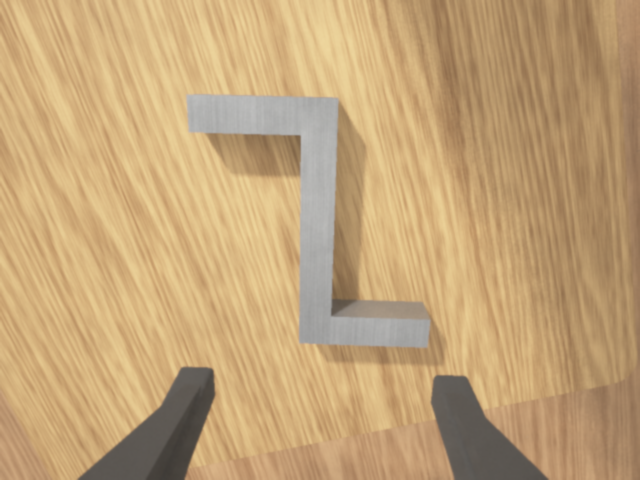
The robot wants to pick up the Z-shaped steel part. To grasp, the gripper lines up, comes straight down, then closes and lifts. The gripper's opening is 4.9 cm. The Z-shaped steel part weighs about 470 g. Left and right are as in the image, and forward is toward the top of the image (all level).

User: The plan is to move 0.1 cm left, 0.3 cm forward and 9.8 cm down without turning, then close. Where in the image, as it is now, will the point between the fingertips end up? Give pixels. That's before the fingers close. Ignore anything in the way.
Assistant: [323, 238]

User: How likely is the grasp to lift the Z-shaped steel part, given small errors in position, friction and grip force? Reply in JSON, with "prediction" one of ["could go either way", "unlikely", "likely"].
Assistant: {"prediction": "unlikely"}
